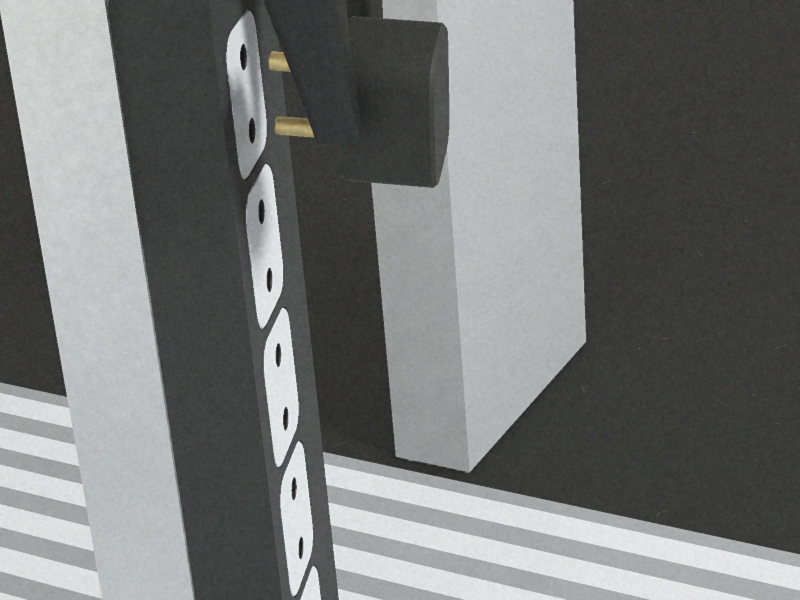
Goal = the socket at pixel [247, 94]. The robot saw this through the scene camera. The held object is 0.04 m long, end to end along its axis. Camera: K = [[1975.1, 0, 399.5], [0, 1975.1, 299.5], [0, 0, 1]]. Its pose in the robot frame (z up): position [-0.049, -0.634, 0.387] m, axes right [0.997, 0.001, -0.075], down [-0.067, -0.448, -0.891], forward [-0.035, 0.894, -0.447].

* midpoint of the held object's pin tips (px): (272, 93)
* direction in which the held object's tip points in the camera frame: [-0.99, -0.09, 0.14]
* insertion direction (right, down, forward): [-0.98, -0.01, 0.18]
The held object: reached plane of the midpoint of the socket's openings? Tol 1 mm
no
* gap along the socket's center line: 10 mm
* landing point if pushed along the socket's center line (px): (232, 93)
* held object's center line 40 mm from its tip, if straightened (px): (441, 91)
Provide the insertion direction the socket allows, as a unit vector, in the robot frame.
[-0.99, 0.16, 0.00]
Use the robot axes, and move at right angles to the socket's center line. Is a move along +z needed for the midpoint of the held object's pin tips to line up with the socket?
no
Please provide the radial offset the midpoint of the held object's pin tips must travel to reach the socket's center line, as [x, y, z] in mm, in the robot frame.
[2.2, 13.2, -5.3]
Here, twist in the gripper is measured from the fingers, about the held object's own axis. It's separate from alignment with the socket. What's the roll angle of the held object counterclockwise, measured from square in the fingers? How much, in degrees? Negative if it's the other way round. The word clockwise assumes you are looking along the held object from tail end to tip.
+17
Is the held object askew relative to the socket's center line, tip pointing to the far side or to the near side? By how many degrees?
near side, 2°
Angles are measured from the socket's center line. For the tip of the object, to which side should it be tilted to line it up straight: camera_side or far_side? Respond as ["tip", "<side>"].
["tip", "far_side"]
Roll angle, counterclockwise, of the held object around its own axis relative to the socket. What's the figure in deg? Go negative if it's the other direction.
+16
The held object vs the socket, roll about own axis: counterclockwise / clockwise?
counterclockwise
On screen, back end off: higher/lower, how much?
Lower, 5°
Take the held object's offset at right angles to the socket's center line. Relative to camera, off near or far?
Near
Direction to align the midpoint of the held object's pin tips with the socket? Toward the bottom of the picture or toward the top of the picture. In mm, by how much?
0 mm
